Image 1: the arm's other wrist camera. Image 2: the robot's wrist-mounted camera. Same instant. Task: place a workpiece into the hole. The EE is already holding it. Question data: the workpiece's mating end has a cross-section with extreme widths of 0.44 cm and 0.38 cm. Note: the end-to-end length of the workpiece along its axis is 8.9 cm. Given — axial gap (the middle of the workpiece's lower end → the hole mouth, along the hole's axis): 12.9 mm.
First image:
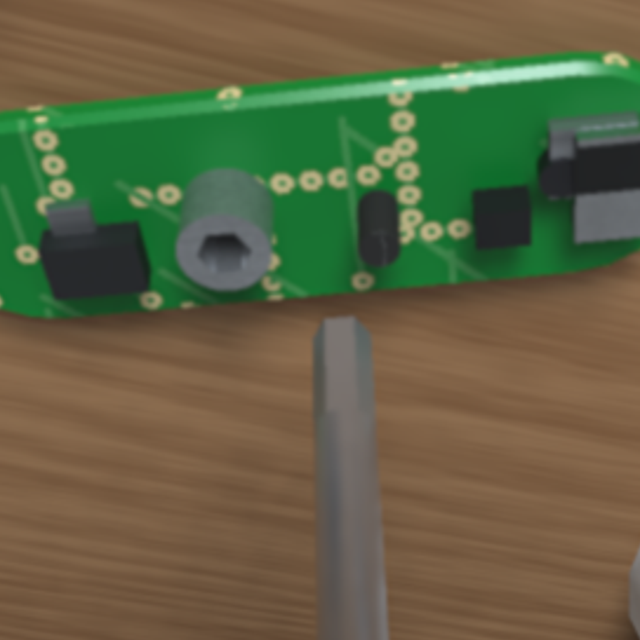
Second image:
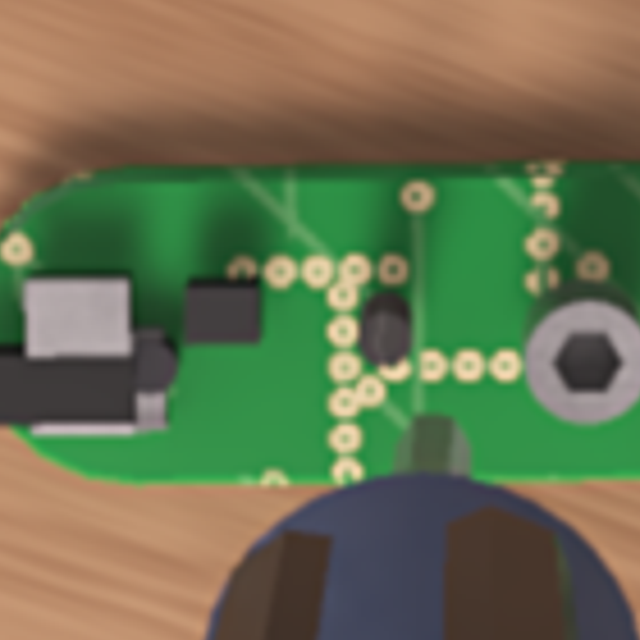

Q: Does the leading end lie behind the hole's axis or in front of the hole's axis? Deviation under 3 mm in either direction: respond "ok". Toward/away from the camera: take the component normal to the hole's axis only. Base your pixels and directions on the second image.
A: ok
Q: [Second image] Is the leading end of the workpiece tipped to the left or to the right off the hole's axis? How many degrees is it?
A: Right, 1°
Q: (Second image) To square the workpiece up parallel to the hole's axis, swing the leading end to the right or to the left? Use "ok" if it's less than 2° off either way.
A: ok
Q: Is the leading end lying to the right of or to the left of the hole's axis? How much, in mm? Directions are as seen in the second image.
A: Left, 10 mm
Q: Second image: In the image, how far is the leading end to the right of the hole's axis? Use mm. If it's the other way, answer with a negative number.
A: -10
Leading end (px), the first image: (341, 334)
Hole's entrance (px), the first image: (224, 253)
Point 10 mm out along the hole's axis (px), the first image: (217, 333)
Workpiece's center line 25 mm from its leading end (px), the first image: (351, 600)
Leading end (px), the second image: (433, 444)
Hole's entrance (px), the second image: (587, 363)
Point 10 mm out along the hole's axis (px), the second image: (598, 407)
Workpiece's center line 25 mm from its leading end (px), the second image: (426, 588)
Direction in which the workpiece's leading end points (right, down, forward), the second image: [0.02, -0.25, 0.97]
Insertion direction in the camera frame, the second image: [0.01, -0.26, 0.96]
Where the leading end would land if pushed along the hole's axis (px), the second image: (431, 384)
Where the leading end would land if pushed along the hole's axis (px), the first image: (340, 229)
